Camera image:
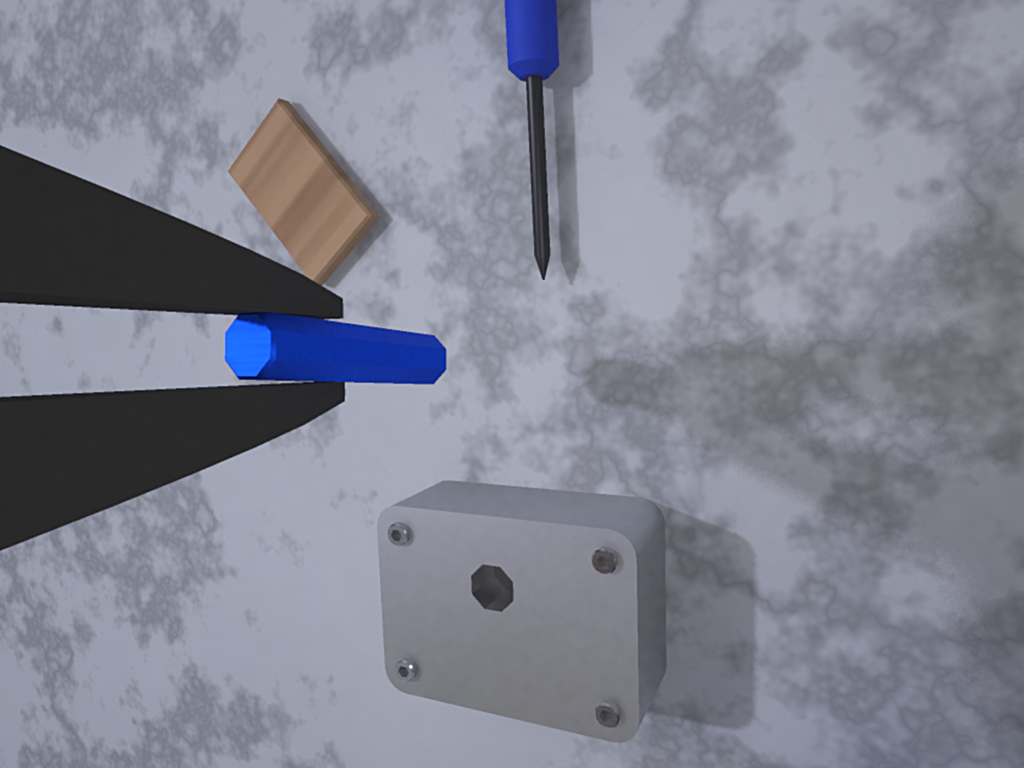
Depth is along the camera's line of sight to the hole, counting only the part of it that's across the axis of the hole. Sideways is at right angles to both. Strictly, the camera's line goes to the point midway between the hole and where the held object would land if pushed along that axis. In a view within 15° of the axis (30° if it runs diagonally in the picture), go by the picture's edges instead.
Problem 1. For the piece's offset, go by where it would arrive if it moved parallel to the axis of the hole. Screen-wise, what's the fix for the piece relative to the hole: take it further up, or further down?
Take it further down on the screen.
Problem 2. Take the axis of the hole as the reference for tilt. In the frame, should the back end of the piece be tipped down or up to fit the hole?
down
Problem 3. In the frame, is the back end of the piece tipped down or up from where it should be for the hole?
up
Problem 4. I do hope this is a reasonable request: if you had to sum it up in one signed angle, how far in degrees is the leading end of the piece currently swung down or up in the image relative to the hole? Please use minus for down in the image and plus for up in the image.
-8°
